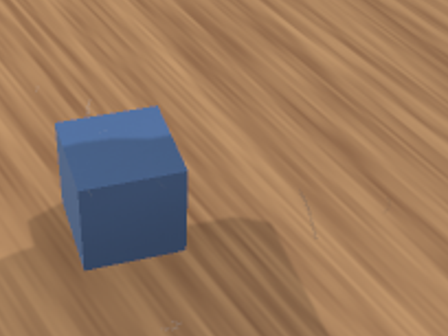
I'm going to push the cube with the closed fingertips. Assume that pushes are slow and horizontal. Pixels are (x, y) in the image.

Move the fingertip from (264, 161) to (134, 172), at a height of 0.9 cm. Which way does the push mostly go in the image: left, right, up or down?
left

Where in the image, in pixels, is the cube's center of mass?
(121, 187)

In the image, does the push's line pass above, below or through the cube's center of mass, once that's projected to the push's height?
Above it

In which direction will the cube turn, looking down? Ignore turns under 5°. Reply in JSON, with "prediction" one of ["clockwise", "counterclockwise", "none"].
{"prediction": "counterclockwise"}
